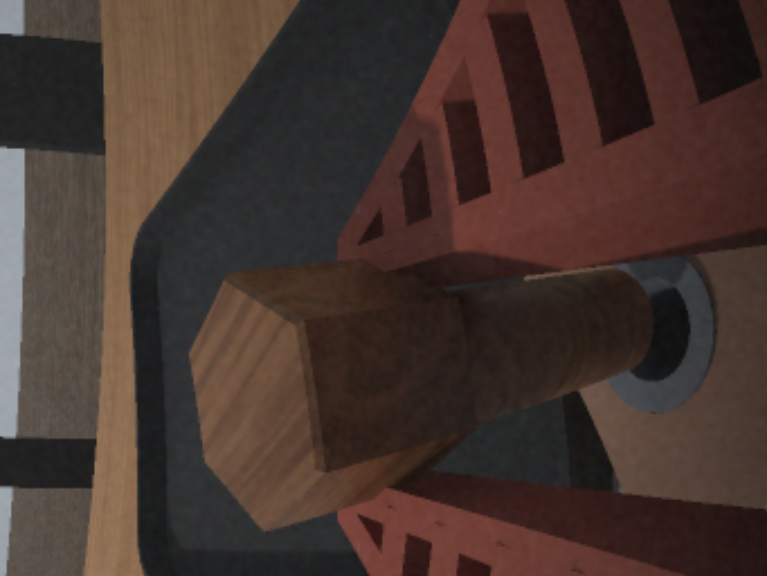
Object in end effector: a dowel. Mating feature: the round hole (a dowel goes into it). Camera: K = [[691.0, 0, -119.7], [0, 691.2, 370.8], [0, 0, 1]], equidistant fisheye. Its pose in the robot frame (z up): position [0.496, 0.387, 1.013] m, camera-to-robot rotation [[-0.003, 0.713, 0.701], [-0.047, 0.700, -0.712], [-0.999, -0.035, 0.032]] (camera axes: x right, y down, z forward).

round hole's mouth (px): [651, 329]
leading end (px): [613, 320]
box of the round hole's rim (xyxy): [615, 277, 690, 381]
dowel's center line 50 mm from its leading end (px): [373, 377]
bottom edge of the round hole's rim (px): [645, 380]
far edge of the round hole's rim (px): [615, 322]
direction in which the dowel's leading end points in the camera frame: [0.99, -0.14, 0.03]
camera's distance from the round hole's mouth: 11.6 cm
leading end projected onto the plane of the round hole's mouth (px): [647, 326]
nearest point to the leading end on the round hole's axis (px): [618, 323]
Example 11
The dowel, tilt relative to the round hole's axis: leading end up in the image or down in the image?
up
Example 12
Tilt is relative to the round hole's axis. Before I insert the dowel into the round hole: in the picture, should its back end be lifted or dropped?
Lifted
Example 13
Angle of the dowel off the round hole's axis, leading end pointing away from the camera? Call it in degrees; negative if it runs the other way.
5
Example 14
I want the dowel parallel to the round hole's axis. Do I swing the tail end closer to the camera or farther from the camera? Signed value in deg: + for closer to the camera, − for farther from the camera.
-5
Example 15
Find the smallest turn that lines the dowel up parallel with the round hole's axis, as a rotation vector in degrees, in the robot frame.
[10, -5, 0]
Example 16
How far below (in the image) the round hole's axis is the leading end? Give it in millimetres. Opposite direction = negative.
0
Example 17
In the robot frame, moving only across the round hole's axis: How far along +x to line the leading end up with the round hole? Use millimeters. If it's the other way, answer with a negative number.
0
